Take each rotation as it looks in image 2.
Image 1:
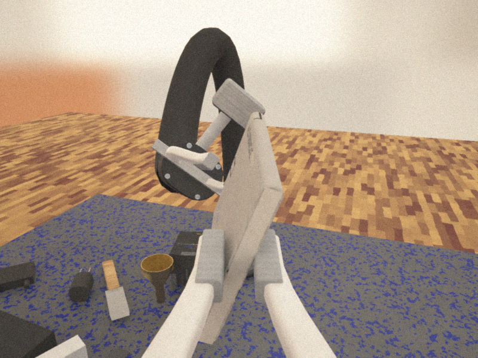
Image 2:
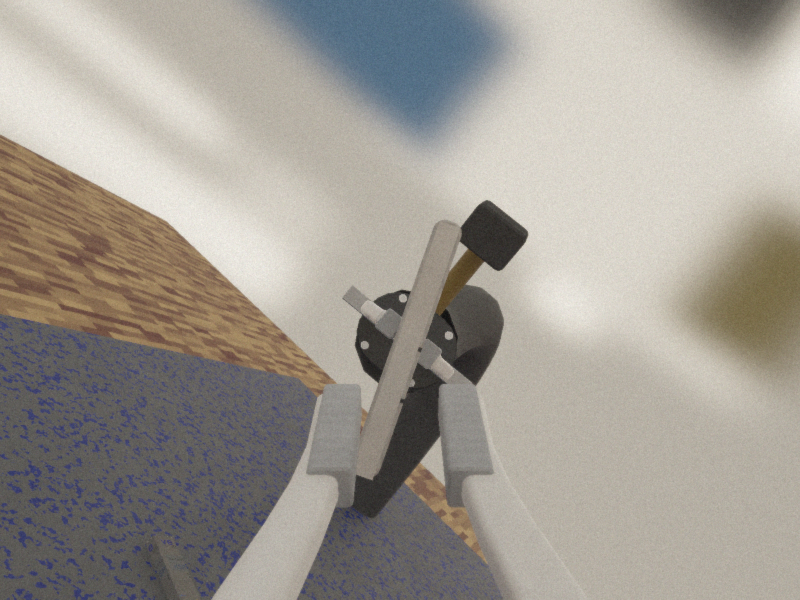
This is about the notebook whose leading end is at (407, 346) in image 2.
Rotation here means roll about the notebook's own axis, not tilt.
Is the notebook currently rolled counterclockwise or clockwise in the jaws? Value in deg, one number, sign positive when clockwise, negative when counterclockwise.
-20
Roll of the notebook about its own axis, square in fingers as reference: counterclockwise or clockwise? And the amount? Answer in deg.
Counterclockwise, 20°
